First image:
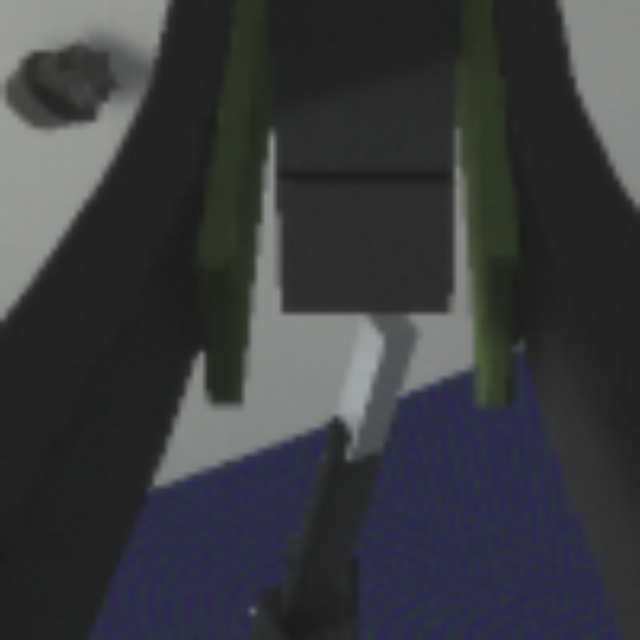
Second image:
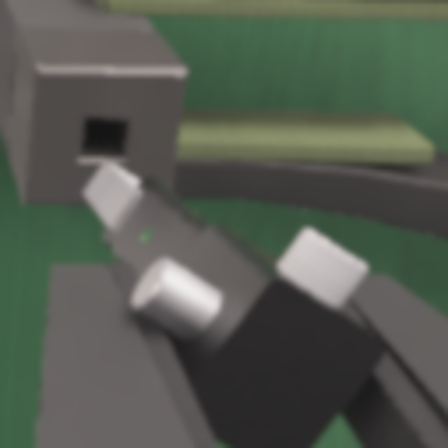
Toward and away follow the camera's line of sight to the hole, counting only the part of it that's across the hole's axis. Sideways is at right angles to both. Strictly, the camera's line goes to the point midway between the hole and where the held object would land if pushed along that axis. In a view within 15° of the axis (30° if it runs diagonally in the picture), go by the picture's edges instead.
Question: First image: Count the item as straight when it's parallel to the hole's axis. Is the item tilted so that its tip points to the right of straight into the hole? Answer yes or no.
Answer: yes
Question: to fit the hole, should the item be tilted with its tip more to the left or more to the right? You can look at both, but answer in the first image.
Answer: left
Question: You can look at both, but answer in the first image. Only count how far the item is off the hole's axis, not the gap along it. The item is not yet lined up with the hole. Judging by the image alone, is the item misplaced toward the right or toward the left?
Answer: Toward the right
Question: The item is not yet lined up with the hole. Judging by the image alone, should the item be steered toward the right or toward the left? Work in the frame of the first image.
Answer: Toward the left
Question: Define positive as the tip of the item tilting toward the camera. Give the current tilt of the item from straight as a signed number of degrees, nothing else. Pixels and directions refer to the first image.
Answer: 3
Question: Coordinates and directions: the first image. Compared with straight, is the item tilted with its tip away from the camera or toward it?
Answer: It's tilted with its tip toward the camera.
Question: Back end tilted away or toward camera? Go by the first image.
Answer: away
